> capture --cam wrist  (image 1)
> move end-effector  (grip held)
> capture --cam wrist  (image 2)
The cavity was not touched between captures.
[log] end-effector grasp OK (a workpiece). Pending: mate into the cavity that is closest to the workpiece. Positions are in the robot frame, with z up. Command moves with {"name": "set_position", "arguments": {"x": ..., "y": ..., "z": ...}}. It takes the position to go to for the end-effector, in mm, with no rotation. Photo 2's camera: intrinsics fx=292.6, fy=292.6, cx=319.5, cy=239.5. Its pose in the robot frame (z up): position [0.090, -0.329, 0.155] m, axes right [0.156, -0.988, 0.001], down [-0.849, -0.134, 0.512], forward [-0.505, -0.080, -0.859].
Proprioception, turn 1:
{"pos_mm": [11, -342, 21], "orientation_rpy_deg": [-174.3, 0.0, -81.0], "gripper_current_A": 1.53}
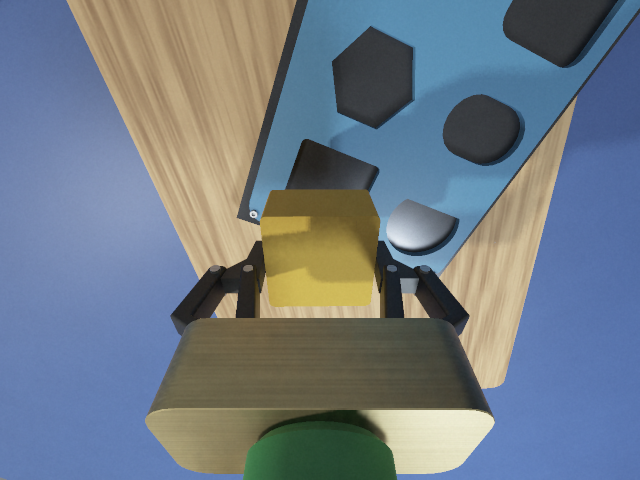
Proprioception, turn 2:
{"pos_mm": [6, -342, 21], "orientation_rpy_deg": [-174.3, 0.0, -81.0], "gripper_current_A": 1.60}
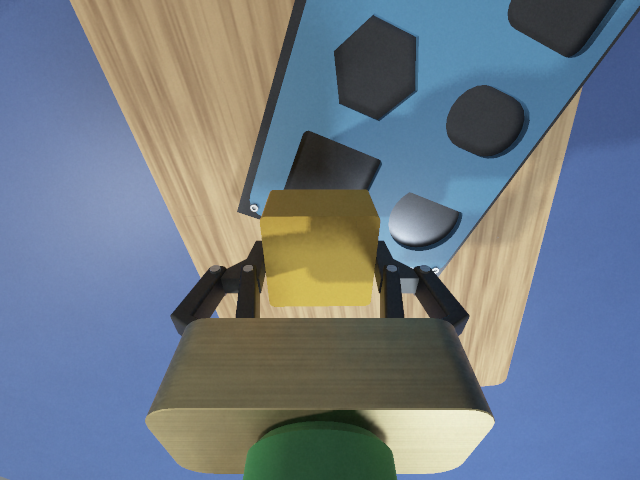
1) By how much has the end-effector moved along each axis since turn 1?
[-5, 0, 0]
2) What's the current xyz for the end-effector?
[6, -342, 21]
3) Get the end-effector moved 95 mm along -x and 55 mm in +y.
{"name": "set_position", "arguments": {"x": -89, "y": -287, "z": 21}}
